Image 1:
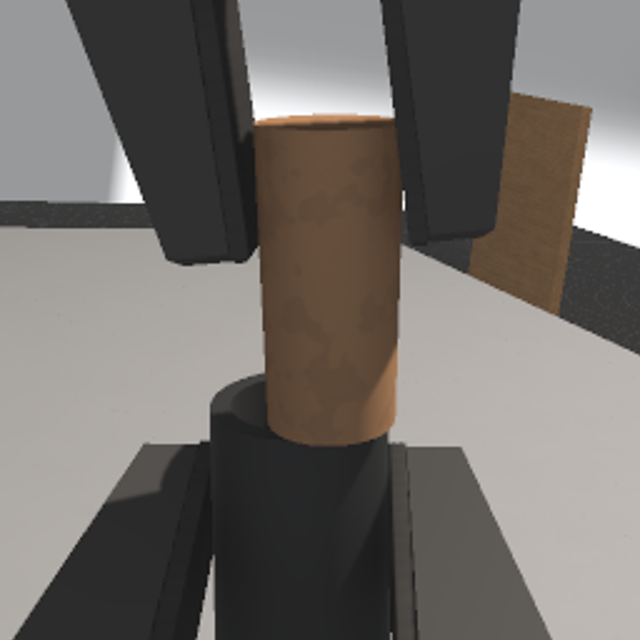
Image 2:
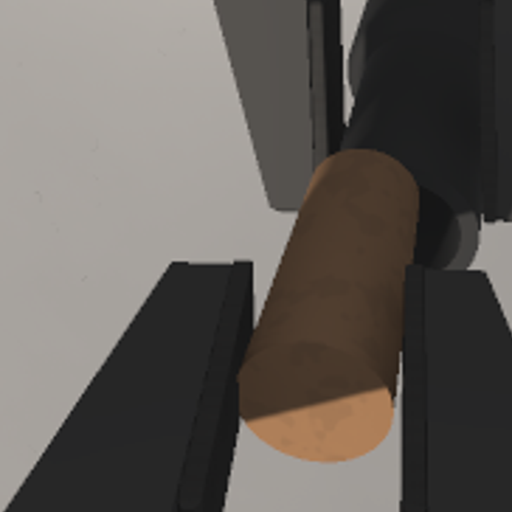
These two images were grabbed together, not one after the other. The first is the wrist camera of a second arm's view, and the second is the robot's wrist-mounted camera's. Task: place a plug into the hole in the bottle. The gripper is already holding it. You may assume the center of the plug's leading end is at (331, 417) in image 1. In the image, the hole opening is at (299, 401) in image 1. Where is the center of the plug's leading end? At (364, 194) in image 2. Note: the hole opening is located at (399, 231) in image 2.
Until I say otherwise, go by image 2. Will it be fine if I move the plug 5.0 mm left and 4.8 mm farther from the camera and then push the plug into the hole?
No. That move goes the wrong way. Shift the plug 5.0 mm right and 4.8 mm farther from the camera. Then guide it straight in.
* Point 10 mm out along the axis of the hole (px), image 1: (298, 312)
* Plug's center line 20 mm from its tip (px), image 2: (334, 318)
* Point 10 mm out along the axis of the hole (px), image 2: (388, 290)
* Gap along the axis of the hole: 0.6 mm
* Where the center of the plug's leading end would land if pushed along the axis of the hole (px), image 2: (365, 191)
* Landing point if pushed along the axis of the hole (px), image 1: (331, 423)
